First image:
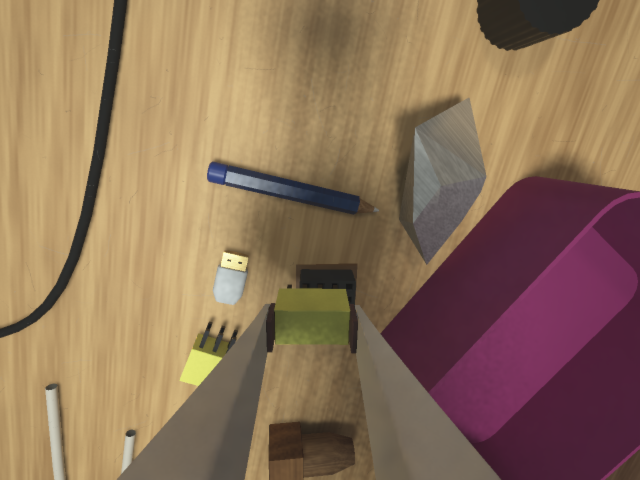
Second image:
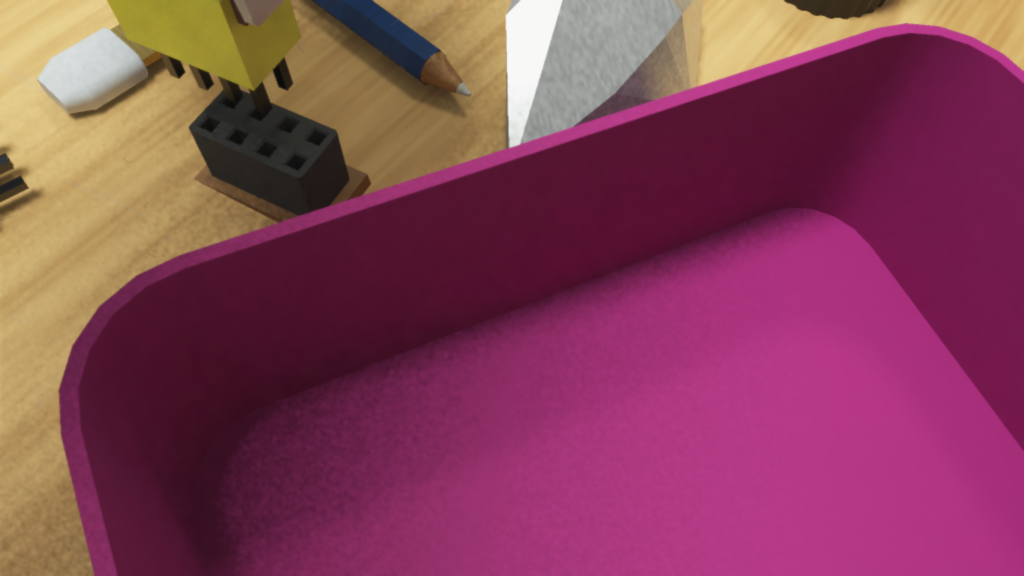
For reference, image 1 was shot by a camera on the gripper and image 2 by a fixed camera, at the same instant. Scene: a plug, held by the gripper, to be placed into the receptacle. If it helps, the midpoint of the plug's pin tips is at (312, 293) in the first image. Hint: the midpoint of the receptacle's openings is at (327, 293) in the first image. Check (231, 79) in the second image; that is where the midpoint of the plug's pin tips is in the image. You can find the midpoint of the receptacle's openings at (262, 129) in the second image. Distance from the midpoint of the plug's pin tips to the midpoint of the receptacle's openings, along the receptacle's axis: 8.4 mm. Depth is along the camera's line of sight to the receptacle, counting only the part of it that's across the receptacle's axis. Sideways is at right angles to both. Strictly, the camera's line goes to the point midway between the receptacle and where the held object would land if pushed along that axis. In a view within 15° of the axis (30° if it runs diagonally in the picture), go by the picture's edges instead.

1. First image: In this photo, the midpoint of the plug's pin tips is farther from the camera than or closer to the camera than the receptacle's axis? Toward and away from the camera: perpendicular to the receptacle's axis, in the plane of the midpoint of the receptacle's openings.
closer
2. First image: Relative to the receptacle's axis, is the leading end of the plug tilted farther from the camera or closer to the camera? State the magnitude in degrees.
closer, 0.5 degrees
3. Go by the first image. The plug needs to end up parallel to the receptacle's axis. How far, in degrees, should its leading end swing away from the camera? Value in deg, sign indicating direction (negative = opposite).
+0.5
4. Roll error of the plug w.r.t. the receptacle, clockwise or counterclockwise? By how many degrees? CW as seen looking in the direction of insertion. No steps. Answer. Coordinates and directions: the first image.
counterclockwise, 0.3 degrees
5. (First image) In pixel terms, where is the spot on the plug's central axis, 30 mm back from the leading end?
(312, 322)
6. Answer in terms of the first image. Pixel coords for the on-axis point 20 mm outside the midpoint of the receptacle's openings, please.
(329, 310)
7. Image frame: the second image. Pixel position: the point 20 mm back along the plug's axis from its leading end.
(202, 9)
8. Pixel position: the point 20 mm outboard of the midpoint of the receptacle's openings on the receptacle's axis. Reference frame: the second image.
(238, 65)
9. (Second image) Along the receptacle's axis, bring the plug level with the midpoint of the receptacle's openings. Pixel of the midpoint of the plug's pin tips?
(242, 105)
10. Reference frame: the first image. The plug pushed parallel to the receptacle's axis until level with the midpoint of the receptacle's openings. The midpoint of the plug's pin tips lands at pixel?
(312, 286)
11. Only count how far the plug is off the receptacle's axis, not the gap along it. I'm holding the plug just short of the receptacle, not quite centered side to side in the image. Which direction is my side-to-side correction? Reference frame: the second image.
Rightward.
